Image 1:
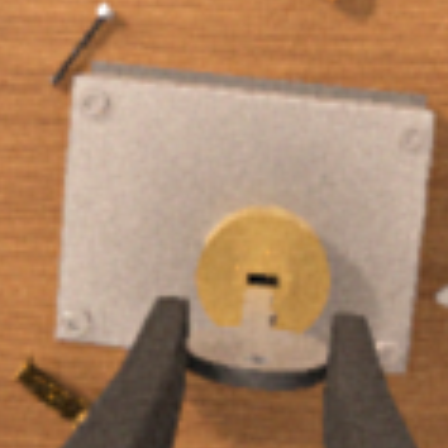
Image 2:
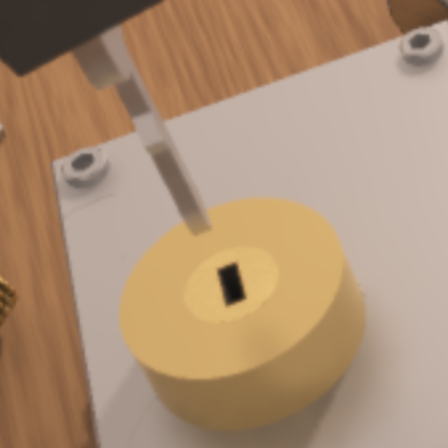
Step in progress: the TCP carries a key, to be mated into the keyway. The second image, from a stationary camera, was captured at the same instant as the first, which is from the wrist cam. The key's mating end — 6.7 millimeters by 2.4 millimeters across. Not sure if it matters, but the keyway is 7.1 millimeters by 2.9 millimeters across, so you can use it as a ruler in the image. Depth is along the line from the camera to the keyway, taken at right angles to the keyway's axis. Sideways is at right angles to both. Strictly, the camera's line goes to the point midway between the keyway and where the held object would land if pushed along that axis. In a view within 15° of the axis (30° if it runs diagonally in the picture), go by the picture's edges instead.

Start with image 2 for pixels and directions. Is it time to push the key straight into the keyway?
Yes. It's lined up and straight, so slide it straight in.

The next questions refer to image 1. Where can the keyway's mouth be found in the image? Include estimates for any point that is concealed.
[262, 280]

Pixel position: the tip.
[261, 293]

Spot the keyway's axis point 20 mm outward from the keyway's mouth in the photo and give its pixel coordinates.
[261, 302]

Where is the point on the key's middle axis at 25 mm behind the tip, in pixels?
[259, 325]

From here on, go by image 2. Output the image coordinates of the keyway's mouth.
[231, 284]

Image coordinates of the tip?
[201, 227]

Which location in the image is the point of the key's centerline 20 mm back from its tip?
[148, 124]

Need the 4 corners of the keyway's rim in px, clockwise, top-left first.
[216, 269], [237, 261], [246, 299], [225, 307]

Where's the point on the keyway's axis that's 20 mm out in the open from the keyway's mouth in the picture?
[182, 187]

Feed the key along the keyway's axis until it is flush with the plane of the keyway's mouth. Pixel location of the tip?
[230, 284]

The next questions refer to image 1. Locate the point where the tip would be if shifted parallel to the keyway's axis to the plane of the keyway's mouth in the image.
[262, 280]
